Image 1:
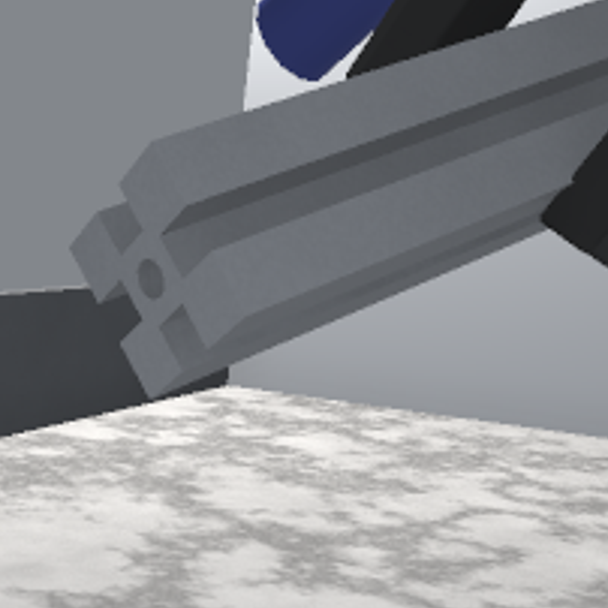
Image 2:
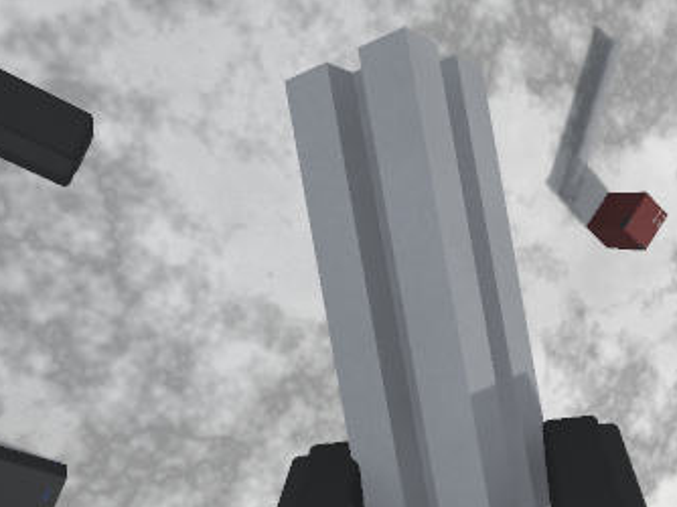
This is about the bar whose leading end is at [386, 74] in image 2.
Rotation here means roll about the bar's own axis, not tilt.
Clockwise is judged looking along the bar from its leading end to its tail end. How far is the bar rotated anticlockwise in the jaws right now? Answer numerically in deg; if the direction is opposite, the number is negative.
-28
